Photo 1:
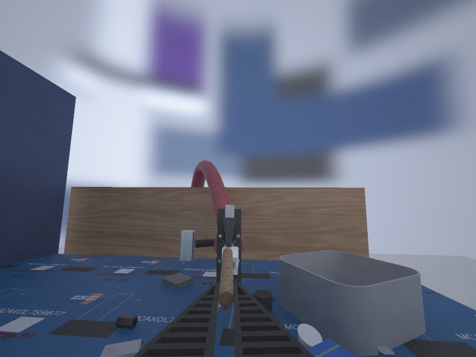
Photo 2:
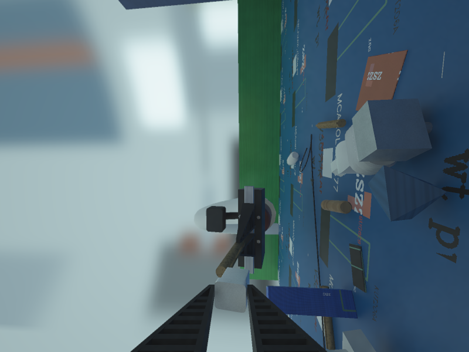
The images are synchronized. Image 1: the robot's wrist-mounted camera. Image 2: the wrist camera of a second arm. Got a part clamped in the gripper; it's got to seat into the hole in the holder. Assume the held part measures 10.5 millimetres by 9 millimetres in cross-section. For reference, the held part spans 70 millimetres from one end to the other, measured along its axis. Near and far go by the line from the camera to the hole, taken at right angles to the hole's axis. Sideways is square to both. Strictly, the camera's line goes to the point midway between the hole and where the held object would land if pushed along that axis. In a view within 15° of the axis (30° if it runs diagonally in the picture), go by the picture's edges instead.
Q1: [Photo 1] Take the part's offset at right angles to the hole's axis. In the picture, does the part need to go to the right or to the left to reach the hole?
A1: It needs to go to the right.
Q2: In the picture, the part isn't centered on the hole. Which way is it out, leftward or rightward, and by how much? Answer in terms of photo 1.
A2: Leftward, 2.6 mm
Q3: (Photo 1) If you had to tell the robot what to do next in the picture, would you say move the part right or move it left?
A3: I'd say move it right.
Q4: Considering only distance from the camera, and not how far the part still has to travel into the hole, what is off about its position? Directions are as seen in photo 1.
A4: It is too close to the camera
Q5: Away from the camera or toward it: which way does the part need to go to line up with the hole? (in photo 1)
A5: away
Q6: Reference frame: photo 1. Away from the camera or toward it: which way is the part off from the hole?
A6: toward
